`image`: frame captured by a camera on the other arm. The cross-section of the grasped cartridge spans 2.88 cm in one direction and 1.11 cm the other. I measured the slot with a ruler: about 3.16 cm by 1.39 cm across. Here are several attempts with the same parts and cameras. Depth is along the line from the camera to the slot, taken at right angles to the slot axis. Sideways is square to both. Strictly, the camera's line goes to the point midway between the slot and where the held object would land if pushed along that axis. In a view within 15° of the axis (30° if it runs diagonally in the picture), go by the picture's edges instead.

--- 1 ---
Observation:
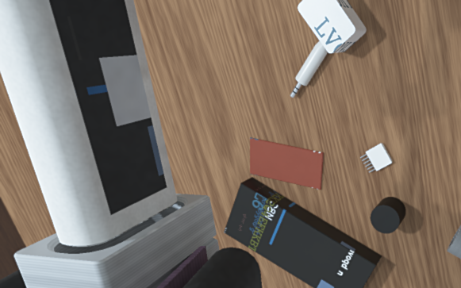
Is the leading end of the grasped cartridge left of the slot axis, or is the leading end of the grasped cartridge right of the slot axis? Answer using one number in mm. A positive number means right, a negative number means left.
0
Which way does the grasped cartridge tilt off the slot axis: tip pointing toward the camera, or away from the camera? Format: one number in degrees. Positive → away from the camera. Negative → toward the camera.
0
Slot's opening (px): (125,220)

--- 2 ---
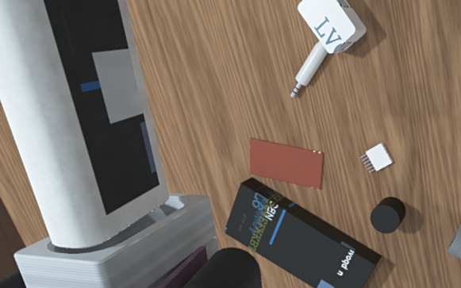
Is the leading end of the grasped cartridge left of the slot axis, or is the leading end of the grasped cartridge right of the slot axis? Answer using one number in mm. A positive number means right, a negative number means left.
-1
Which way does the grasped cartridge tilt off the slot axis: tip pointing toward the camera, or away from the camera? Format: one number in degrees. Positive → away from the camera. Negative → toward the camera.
2
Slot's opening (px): (125,220)

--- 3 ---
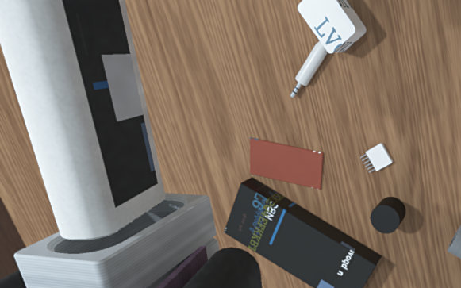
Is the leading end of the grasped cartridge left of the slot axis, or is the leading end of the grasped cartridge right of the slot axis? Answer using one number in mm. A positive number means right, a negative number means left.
-1
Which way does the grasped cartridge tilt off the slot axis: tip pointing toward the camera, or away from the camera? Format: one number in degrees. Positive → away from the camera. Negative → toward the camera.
-1
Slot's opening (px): (125,220)

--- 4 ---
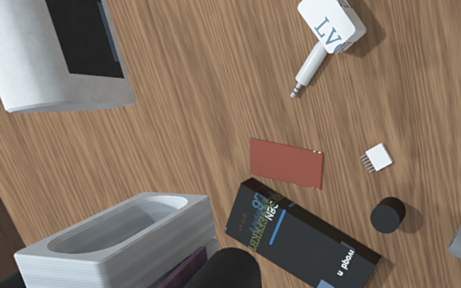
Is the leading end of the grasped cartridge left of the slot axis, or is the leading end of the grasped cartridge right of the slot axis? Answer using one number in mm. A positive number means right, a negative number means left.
-2
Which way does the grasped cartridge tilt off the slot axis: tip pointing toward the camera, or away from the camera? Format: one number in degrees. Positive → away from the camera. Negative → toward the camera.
-11
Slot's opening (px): (125,220)

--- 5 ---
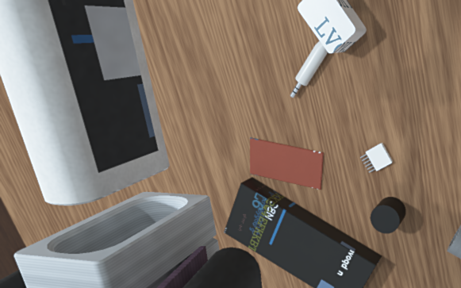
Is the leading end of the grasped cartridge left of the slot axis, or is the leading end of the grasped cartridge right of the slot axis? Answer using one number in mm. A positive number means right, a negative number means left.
0
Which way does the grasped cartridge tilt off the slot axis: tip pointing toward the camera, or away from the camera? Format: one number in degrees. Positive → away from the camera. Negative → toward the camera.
0
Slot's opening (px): (125,220)
